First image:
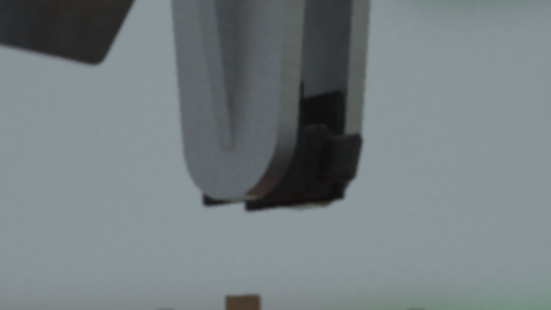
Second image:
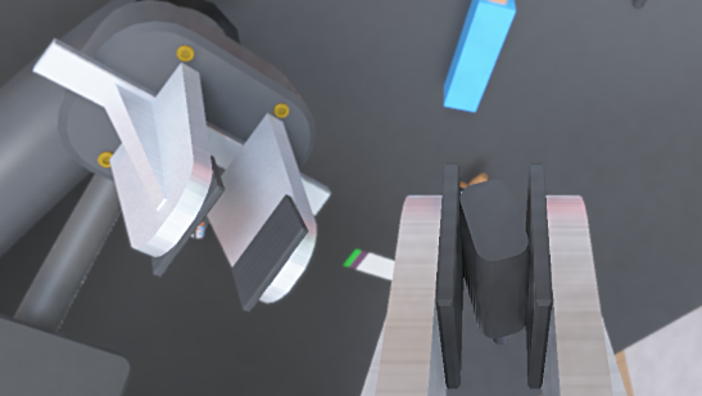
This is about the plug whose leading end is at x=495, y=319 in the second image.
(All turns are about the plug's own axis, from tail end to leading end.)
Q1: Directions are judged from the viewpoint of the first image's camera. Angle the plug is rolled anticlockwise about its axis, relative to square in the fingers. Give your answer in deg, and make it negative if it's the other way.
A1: -17
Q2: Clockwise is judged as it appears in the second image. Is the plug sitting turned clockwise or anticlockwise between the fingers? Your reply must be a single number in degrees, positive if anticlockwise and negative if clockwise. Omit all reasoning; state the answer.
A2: 17
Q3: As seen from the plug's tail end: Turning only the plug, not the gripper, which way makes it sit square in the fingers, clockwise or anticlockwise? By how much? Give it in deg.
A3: clockwise, 17°
